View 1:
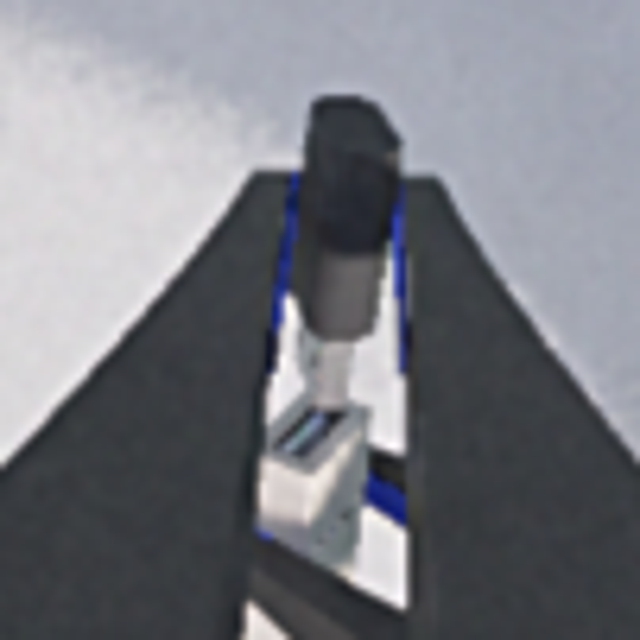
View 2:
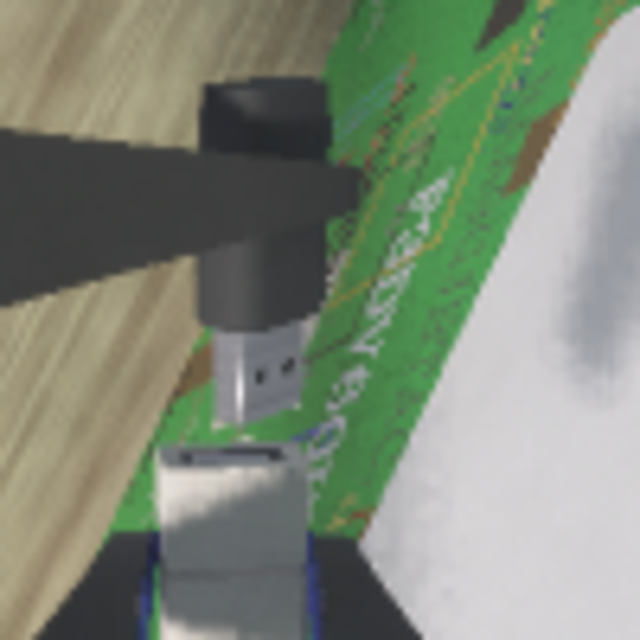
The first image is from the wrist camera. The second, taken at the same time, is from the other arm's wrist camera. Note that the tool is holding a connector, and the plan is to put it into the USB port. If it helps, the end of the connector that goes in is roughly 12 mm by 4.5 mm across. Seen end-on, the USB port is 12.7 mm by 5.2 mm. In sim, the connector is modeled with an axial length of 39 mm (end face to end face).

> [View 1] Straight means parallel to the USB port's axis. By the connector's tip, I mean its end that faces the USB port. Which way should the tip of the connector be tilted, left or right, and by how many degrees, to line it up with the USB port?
Right, 3.0 degrees

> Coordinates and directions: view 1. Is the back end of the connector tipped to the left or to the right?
right

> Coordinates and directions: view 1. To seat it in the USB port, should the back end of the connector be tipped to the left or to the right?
left

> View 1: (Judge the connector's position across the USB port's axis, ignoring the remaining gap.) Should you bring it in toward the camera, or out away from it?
In toward the camera

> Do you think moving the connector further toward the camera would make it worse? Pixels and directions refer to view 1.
No

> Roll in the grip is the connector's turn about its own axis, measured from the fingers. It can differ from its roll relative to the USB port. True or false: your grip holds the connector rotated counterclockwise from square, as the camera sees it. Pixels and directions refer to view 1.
True

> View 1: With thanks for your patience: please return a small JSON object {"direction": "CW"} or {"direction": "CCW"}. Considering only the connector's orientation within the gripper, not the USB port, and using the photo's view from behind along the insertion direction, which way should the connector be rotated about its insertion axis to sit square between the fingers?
{"direction": "CW"}

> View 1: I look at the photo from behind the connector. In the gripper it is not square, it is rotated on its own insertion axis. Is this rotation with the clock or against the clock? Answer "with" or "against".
against

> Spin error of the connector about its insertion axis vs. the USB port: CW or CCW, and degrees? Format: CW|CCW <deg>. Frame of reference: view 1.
CCW 43.2
